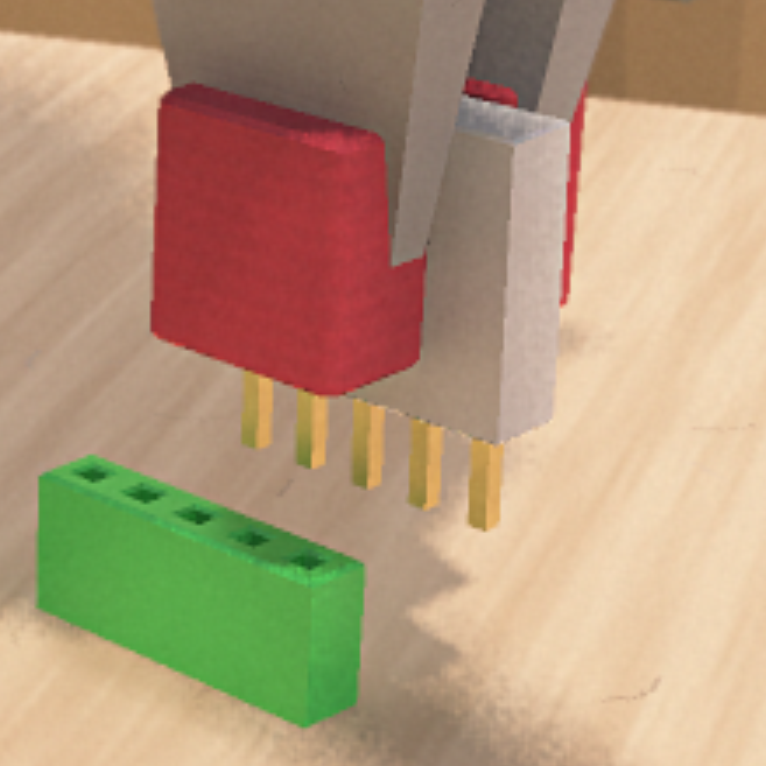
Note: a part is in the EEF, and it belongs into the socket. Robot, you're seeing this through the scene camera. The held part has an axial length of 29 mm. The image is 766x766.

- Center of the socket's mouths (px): (197, 514)
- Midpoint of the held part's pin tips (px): (366, 483)
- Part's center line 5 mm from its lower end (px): (368, 419)
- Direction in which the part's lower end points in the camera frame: [0.06, 0.93, 0.36]
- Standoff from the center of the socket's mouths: 2 mm
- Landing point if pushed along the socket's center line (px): (364, 513)
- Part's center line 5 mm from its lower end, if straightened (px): (370, 419)
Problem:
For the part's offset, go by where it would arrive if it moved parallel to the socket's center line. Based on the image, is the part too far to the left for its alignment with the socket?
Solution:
No
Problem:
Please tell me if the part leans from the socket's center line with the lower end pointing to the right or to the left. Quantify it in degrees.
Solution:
1° right
